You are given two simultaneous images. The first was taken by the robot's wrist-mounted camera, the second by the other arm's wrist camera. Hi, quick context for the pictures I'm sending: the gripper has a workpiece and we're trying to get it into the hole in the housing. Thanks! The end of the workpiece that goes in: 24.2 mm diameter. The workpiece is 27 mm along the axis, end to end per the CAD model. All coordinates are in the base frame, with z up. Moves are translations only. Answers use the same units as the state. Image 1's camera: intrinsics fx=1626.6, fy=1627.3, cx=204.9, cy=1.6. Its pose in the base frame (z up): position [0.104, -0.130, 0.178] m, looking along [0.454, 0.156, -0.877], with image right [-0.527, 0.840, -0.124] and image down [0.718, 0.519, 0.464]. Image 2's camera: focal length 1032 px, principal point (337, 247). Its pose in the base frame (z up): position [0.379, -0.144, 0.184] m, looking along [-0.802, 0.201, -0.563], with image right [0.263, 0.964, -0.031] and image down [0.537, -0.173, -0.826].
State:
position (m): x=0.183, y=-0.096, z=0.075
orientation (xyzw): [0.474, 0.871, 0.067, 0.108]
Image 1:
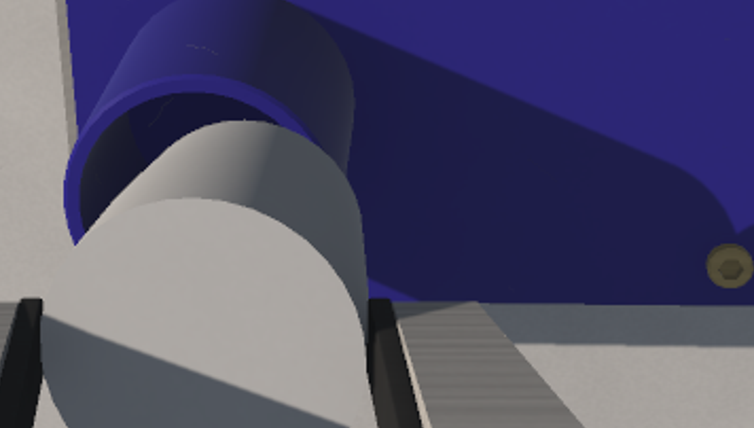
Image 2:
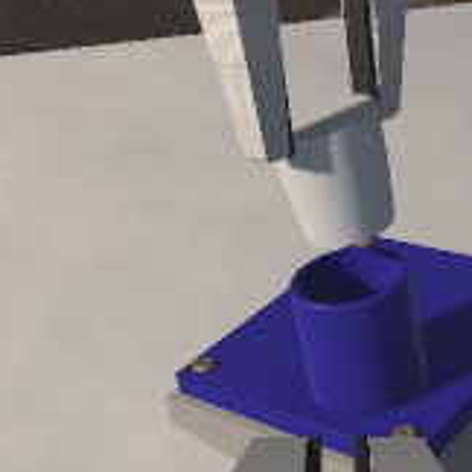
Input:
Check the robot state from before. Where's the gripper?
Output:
x=0.183, y=-0.096, z=0.075
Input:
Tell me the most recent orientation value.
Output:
[0.474, 0.871, 0.067, 0.108]
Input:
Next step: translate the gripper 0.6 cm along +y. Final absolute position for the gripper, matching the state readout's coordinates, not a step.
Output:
x=0.183, y=-0.090, z=0.075
